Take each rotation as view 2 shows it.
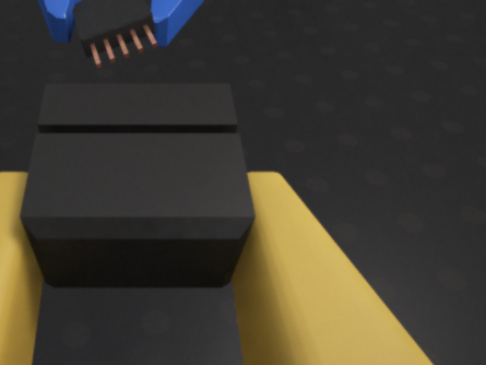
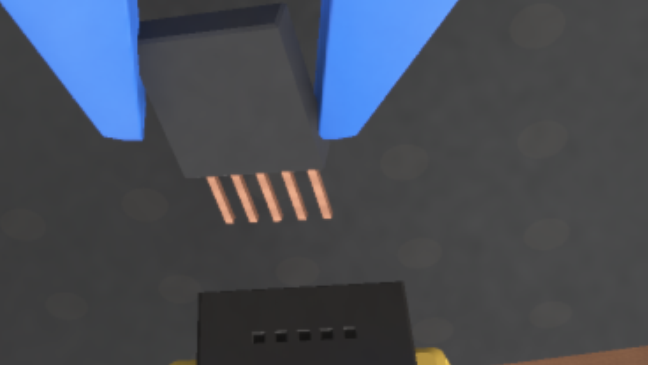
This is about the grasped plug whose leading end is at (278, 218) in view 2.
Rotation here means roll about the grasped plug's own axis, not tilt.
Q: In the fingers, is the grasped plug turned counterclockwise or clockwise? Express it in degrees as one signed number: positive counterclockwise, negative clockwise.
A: -14.1
